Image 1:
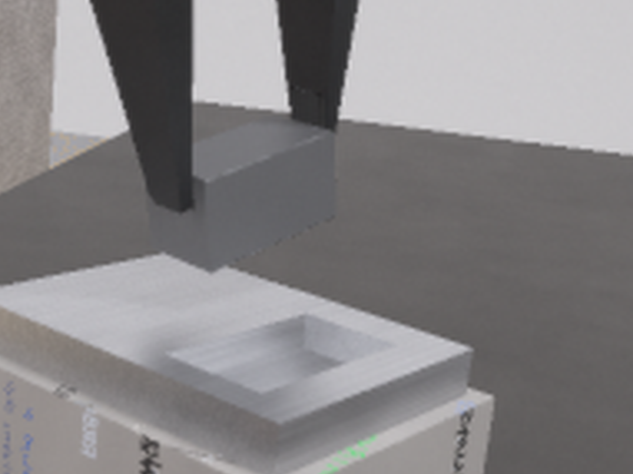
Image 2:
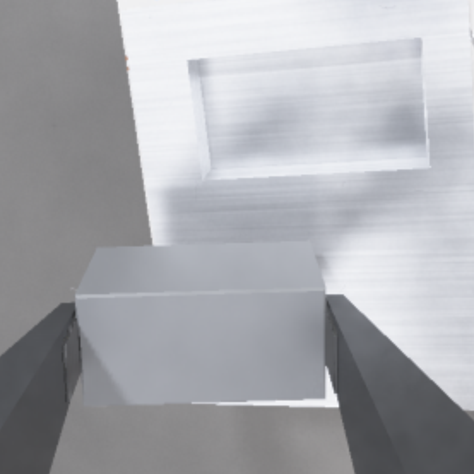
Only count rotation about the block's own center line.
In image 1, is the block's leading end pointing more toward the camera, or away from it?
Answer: away

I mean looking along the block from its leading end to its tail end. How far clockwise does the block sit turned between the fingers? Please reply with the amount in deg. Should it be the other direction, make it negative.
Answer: 0
